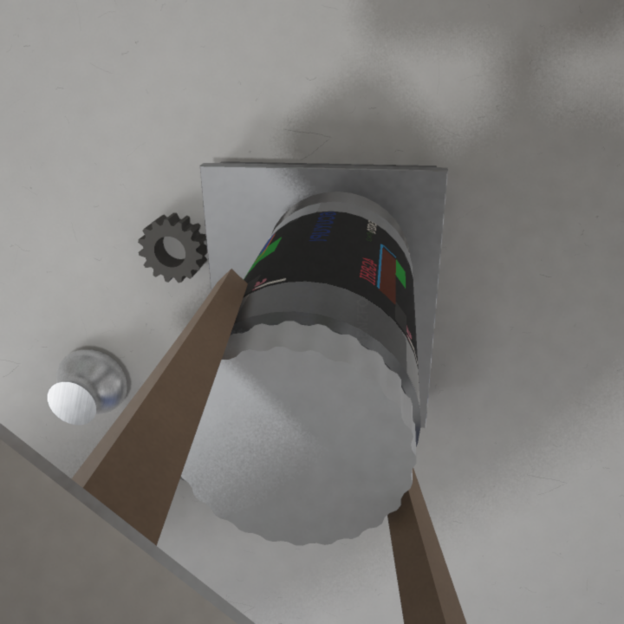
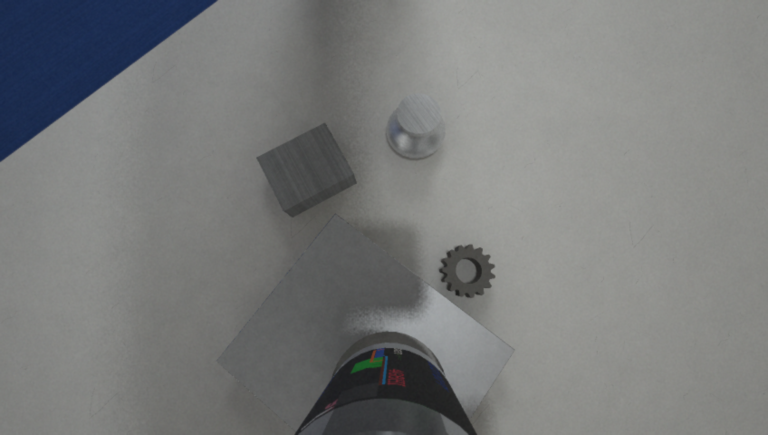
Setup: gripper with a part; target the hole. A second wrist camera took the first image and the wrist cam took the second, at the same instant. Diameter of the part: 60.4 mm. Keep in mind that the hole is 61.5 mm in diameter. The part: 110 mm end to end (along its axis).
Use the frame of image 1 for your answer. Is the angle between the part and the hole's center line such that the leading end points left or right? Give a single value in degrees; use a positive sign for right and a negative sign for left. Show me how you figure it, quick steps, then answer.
Leading end at (336, 274)
50 mm back along its center line: (321, 333)
If it were straight, that would be at (318, 330)
The difference has a component of 2.9 px right
At about 3.1 px/mm, that's 2.9 / 3.1 = 0.9 mm
Its back end leans asin(0.9 / 50) = 1° that way, so its leading end points left
Final answer: -1
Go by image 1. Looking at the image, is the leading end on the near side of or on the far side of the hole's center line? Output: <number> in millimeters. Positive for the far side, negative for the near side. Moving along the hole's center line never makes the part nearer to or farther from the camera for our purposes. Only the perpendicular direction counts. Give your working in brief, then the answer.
Image 1: leading end at (336, 274), hole at (337, 262)
Image 2: leading end at (389, 410), hole at (388, 393)
Let g be the gap along the axis, d the offset away from image 1's camera, and s the offset to the right in image 1
s ≈ 0.9 mm
In image 1 it looks 4.5 mm out along the axis: 0.36 g + 0.93 d = 4.5
In image 2 it looks 6.9 mm out along the axis: 0.29 g - 0.77 d + 0.57 s = 6.9
Solving: g = 17.2 mm, d = -1.8 mm
Final answer: -1.8
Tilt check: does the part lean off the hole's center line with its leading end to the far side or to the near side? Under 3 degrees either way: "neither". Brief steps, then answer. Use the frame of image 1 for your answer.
If it were straight, the part would be seen about 22° from end-on
It's seen about 23° from end-on
Its back end leans 23 - 22 = 1° to the far side, so its leading end points to the near side
Final answer: neither
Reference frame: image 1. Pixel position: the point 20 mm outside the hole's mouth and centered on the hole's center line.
(331, 280)
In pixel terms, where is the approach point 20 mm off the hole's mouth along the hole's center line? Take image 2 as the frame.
(388, 408)
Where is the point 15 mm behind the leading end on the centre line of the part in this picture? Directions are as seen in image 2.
(389, 424)
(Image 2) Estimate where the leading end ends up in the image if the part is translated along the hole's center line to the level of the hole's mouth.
(389, 398)
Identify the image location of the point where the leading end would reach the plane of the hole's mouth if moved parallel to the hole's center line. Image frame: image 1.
(340, 259)
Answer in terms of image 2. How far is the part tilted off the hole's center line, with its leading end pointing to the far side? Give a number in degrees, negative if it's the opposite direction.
0
